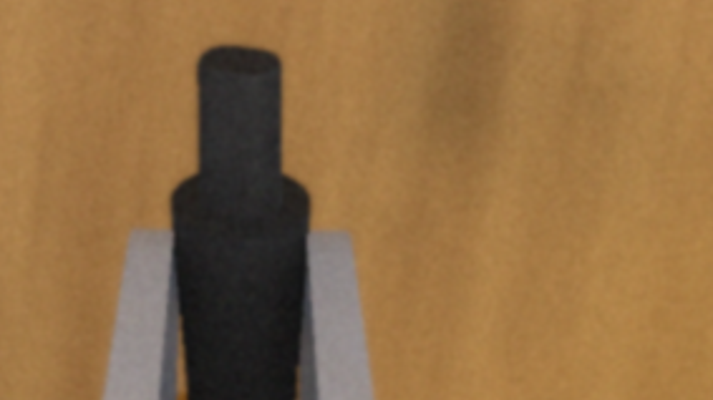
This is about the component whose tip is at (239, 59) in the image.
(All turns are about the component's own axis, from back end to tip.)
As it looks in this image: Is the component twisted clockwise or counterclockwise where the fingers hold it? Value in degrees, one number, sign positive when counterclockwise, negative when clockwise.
-18
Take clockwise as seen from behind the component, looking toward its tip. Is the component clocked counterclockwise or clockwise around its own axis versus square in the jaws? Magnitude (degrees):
18° counterclockwise
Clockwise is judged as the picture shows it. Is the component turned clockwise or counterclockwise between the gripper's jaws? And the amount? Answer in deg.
18° clockwise
